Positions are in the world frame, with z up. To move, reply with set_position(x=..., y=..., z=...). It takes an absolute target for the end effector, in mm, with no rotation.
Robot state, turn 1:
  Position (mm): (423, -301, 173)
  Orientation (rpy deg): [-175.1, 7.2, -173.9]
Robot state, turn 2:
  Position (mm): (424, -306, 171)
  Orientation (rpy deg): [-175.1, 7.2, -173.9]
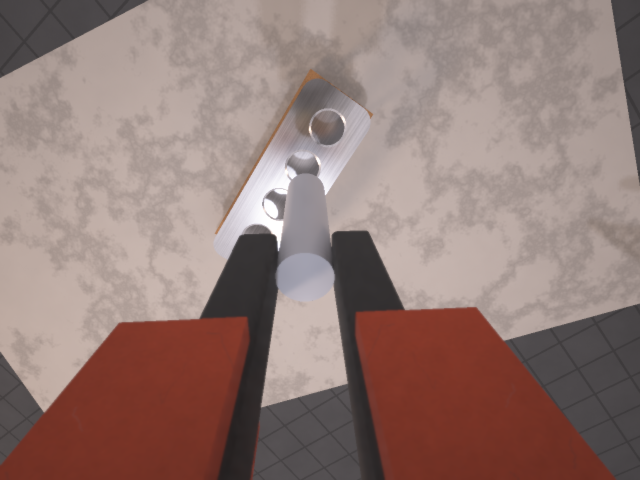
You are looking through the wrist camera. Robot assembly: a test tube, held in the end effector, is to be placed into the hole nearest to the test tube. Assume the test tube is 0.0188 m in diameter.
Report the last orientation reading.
[-175.1, 7.2, -173.9]
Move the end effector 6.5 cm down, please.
set_position(x=424, y=-306, z=106)
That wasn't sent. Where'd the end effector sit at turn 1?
(423, -301, 173)
